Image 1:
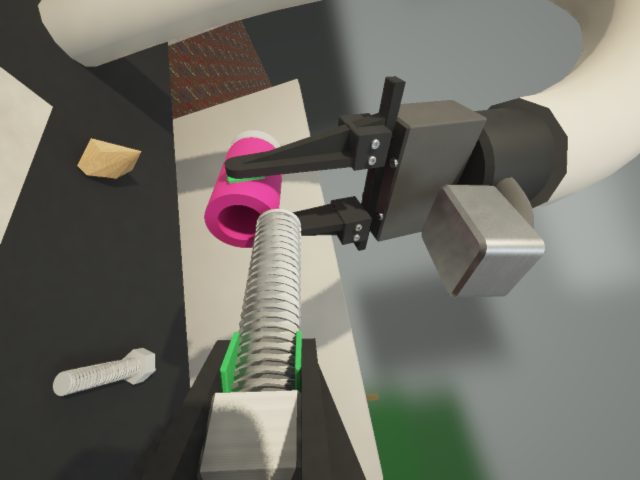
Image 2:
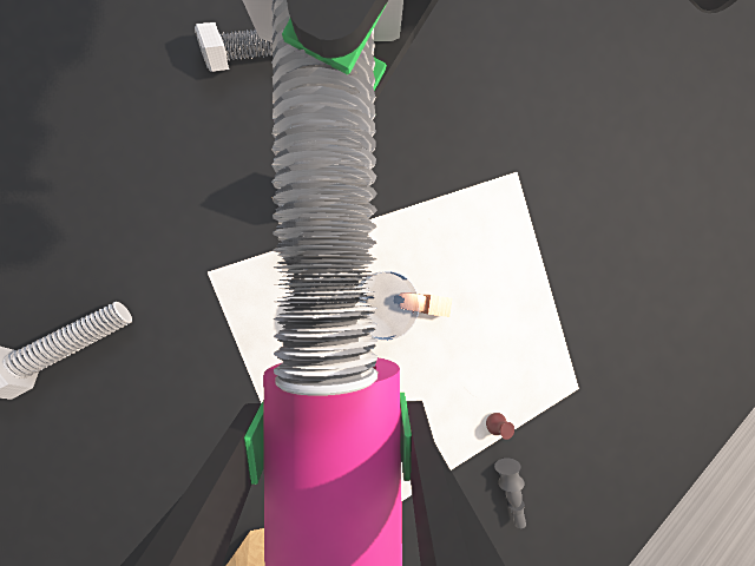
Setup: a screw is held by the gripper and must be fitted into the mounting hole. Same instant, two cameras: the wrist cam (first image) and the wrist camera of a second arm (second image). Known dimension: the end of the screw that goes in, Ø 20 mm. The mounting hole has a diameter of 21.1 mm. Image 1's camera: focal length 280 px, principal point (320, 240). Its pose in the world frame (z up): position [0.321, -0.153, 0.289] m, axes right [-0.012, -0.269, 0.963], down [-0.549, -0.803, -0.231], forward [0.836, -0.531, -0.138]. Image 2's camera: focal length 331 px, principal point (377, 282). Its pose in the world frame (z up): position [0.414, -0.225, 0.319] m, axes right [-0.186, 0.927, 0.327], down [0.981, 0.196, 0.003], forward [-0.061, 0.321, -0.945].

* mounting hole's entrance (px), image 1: (241, 223)
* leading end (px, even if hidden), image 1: (279, 224)
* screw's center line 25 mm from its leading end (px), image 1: (275, 268)
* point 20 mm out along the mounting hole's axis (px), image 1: (234, 256)
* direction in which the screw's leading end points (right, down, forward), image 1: [-0.05, -0.70, 0.71]
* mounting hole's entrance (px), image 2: (333, 368)
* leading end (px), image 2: (327, 380)
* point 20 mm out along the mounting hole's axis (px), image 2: (332, 286)
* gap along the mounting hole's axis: 1.7 mm
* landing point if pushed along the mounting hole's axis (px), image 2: (327, 389)
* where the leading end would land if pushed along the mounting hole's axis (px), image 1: (279, 222)
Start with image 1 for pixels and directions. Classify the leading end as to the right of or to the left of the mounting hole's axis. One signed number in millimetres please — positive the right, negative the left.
16.3
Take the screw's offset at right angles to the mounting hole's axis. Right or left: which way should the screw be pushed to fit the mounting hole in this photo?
It should be pushed to the left.
